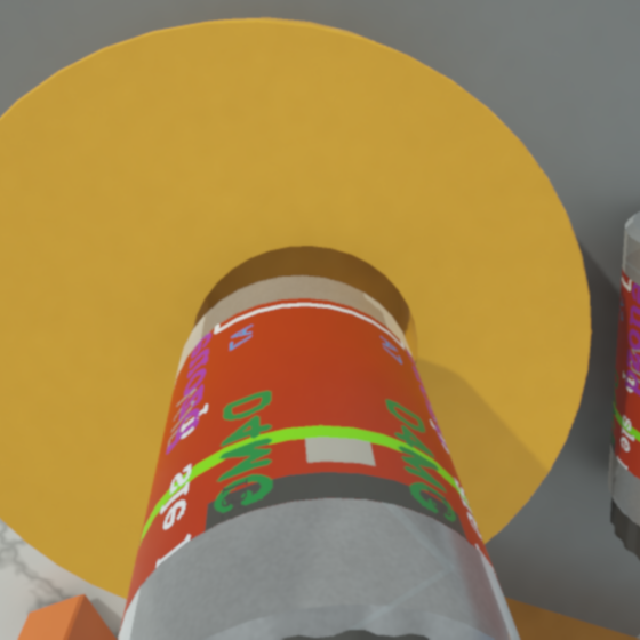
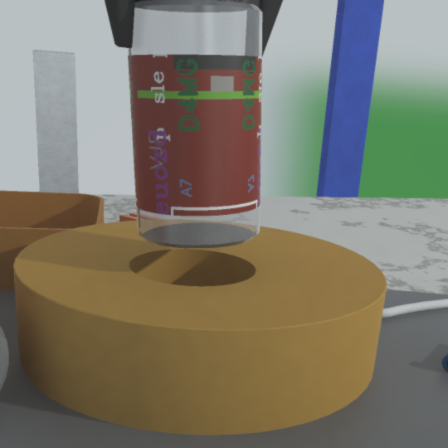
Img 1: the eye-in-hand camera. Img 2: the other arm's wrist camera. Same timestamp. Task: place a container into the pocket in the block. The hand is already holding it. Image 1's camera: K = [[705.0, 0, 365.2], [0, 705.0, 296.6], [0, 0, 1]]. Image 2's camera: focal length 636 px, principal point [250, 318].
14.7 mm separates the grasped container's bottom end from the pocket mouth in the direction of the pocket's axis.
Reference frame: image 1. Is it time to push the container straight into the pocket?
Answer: No. Tilt the container's back end 3° left and 2° toward the camera, pivoting on its leading end. Move the container 2.0 mm right. Then push it straight in.

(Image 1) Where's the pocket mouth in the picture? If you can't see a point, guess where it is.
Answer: [305, 353]

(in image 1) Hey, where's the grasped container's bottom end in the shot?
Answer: [297, 378]

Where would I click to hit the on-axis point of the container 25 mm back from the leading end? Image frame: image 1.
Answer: [302, 443]

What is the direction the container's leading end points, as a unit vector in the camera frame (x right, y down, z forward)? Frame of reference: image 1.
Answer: [-0.13, -0.41, 0.90]

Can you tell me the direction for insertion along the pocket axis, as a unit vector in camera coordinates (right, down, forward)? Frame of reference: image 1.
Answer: [-0.08, -0.38, 0.92]

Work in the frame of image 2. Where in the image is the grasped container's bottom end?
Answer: [199, 234]

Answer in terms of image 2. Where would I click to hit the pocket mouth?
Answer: [193, 266]

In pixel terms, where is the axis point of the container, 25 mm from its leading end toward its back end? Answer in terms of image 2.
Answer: [198, 177]

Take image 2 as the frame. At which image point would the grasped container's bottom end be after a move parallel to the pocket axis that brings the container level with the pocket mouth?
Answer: [197, 266]

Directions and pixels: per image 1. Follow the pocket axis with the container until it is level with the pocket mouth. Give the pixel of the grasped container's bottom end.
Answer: [297, 350]

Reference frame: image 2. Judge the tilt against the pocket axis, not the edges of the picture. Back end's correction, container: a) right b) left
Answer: a

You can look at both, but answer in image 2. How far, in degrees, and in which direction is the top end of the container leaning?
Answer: 4° to the left
